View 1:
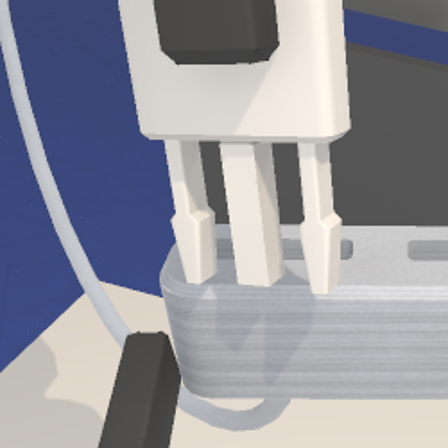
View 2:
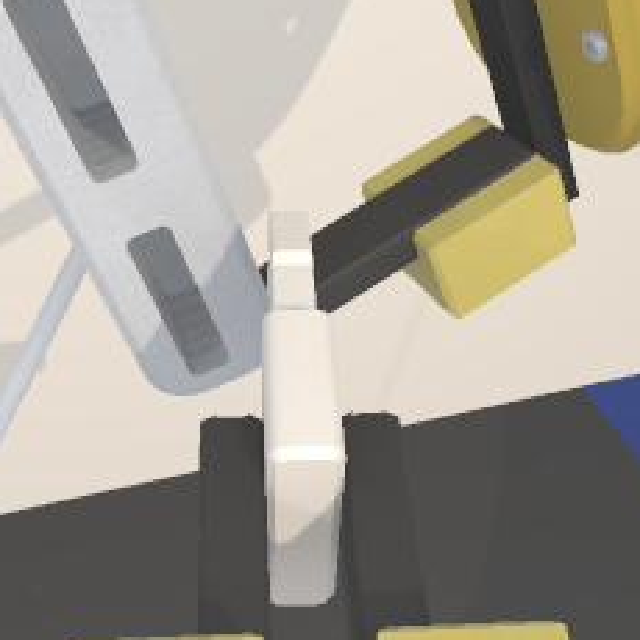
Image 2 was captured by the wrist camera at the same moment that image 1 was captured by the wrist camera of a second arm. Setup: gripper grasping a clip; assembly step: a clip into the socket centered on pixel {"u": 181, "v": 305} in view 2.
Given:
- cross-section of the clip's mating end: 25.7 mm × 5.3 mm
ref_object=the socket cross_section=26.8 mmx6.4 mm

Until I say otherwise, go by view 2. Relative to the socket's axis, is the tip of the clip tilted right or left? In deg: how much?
right, 14°

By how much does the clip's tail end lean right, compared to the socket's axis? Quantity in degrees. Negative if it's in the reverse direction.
-14

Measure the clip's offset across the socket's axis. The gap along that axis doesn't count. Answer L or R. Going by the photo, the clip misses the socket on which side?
R

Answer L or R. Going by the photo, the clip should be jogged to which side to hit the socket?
L

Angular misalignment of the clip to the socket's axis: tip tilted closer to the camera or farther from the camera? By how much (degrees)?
closer, 3°

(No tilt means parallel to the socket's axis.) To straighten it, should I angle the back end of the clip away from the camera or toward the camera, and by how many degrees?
Toward the camera, 3 degrees

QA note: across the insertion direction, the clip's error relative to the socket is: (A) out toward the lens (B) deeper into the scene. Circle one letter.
A

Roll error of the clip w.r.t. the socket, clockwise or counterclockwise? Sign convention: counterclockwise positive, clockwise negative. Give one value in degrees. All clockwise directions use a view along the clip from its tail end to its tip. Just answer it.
-17

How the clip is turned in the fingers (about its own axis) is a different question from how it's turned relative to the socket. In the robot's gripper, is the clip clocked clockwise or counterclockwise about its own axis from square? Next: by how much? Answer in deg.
0°

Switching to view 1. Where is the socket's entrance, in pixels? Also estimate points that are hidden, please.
(274, 248)

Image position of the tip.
(262, 282)

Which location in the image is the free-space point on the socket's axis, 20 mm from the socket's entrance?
(262, 140)

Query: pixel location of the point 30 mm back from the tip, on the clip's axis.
(237, 75)

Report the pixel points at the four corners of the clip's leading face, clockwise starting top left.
(185, 282), (204, 270), (340, 281), (326, 294)

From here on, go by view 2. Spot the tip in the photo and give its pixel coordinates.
(286, 275)

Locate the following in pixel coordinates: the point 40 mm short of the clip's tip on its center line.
(301, 507)

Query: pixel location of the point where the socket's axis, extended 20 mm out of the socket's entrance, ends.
(211, 393)

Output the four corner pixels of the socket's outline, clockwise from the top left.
(123, 241), (167, 223), (232, 361), (192, 378)

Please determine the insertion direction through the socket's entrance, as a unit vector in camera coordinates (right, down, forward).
[-0.31, -0.59, 0.75]

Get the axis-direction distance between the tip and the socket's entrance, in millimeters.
4.0 mm

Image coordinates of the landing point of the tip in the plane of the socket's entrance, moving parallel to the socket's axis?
(279, 260)

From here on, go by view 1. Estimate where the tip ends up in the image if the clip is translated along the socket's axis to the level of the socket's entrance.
(264, 303)
